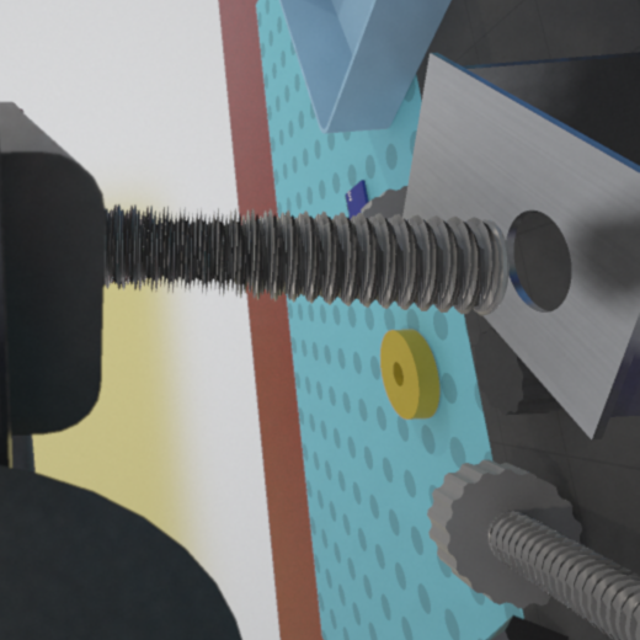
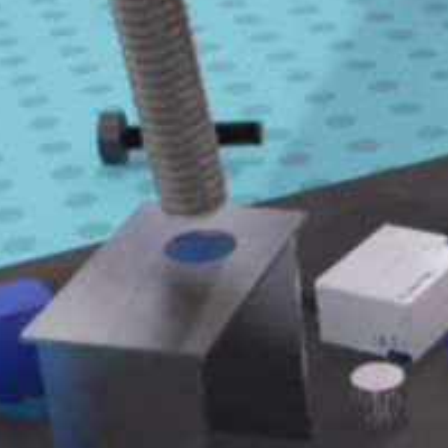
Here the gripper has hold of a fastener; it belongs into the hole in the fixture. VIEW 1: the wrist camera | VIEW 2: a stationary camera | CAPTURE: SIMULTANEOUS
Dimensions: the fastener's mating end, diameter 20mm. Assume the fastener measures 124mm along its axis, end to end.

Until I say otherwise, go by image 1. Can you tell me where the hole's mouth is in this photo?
(536, 260)
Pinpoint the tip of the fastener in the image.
(489, 266)
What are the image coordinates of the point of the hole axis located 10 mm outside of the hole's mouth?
(485, 263)
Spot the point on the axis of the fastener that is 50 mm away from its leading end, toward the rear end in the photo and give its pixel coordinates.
(234, 252)
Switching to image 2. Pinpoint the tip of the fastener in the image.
(194, 203)
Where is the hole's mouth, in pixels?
(200, 246)
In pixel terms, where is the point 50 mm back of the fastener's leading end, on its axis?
(157, 44)
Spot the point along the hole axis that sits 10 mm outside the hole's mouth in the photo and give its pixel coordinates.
(196, 213)
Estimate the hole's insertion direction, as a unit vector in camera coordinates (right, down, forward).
[0.08, 0.86, 0.50]
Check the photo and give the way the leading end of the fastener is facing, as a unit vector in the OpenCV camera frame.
[0.17, 0.76, 0.62]
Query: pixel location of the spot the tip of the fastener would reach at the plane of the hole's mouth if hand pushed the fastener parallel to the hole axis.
(199, 240)
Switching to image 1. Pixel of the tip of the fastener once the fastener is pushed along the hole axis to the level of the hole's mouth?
(548, 263)
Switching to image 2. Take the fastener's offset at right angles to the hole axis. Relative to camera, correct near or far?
Near
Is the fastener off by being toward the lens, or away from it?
Away from the lens, 3.9 mm.
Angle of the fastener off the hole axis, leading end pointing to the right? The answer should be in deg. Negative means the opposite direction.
6
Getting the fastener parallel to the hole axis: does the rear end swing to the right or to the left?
Right
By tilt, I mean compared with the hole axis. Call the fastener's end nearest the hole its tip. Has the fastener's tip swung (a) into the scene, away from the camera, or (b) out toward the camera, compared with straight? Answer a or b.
a
